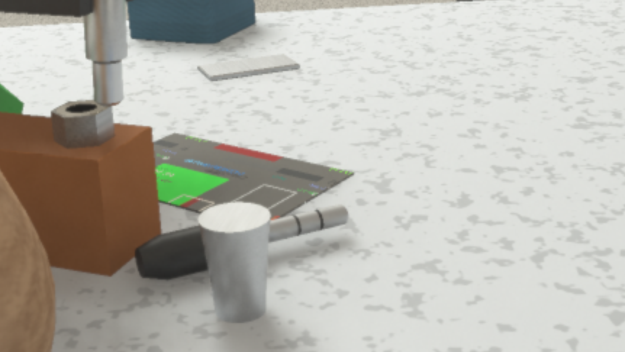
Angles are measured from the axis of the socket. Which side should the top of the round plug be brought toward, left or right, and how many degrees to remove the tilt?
Left, 3.0°
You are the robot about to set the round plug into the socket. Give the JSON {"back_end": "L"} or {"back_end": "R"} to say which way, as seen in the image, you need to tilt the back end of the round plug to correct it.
{"back_end": "L"}
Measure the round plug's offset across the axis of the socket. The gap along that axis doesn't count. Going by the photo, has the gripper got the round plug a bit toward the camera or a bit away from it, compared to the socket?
A bit toward the camera, 4 mm.
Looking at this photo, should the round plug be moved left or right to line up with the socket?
It should be moved left.
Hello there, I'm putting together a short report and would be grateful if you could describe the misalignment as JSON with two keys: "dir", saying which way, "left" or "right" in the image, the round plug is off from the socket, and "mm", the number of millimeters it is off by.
{"dir": "right", "mm": 8}
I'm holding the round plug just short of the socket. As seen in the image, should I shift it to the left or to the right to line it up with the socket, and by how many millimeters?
To the left, 8 mm
